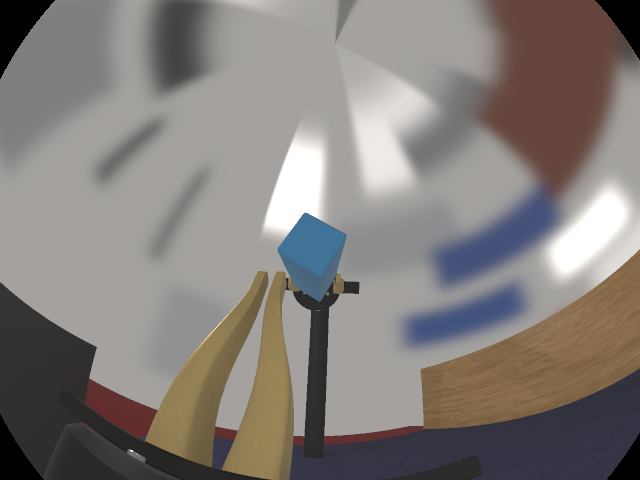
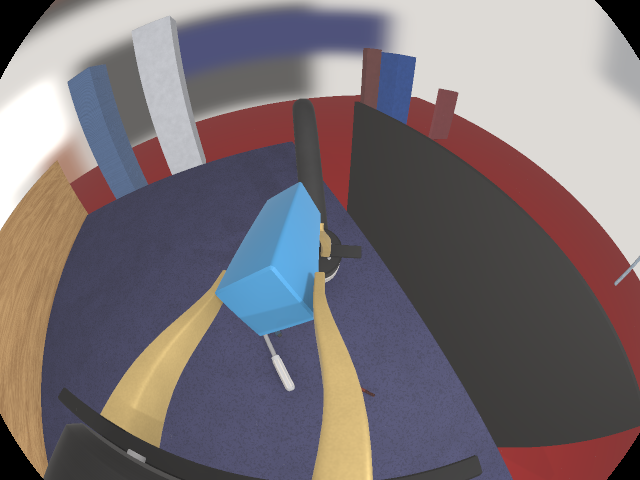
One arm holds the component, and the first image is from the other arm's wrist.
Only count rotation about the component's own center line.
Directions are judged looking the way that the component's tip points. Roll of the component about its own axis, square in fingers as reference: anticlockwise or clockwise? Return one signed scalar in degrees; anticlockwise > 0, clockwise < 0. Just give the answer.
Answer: 28
